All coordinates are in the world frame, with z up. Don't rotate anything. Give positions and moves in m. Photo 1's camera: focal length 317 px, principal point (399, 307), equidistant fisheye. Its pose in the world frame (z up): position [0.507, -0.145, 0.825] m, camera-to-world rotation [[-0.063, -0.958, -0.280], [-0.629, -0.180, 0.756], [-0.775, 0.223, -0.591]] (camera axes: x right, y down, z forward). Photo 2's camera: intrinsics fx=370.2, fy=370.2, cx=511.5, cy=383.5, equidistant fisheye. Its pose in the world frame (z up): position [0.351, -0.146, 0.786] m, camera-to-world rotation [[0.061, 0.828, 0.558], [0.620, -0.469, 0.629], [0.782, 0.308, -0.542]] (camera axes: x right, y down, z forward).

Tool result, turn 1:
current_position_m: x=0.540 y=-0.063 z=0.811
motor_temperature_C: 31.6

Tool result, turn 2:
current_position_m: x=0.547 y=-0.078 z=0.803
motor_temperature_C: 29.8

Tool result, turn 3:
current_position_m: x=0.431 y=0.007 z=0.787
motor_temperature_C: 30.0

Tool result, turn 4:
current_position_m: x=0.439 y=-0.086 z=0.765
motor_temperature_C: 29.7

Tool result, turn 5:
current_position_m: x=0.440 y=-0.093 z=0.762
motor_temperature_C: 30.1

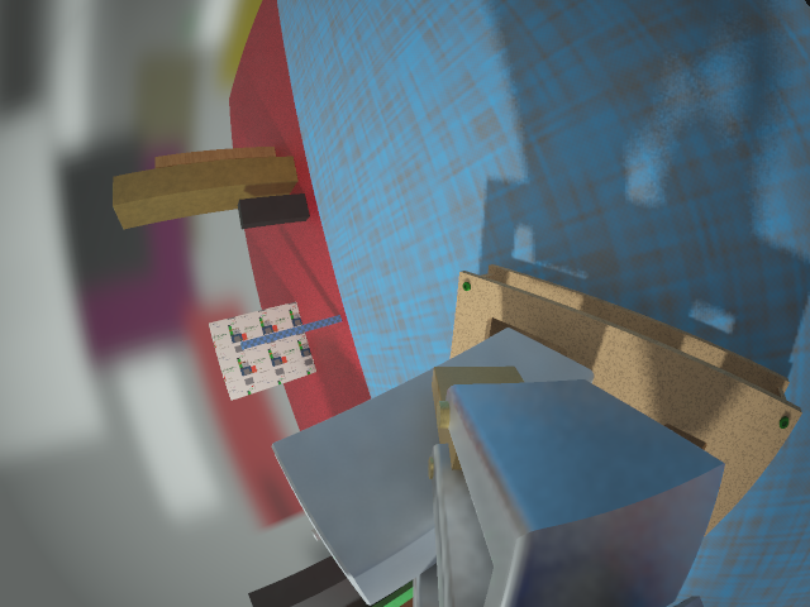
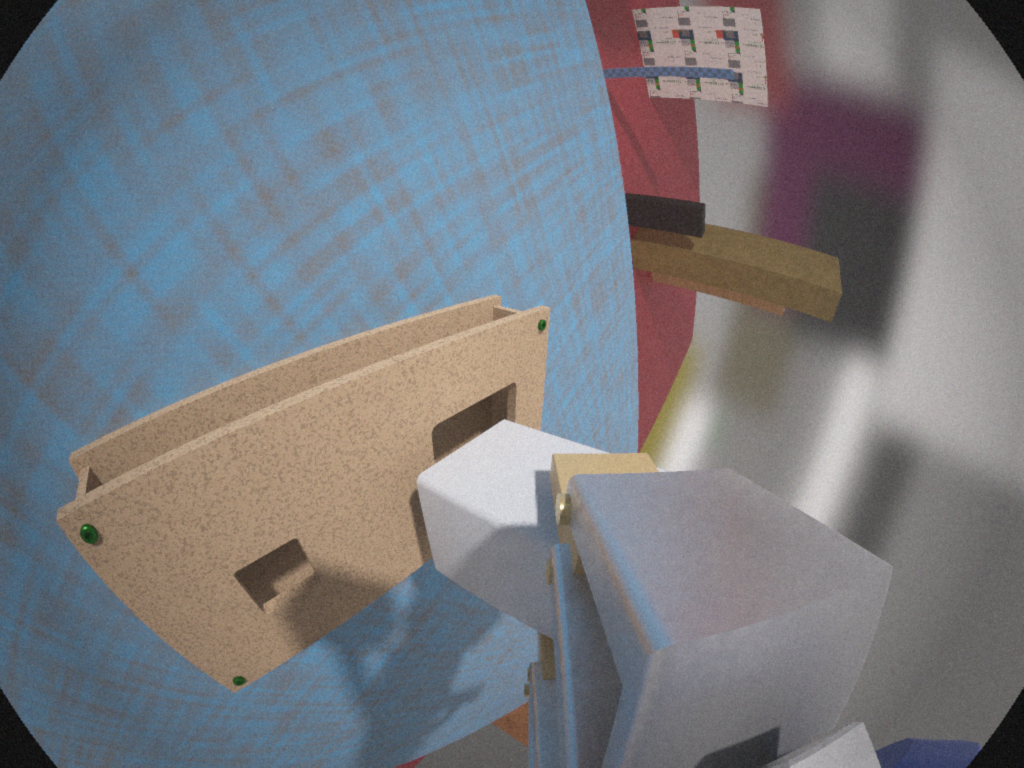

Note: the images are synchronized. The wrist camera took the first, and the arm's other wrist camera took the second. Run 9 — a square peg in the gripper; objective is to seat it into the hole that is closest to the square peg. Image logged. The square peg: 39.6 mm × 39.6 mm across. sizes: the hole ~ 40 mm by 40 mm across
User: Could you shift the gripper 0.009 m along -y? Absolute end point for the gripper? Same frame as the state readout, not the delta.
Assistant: x=0.440 y=-0.102 z=0.762
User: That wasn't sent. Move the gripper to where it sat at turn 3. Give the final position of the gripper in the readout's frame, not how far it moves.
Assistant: x=0.431 y=0.007 z=0.787
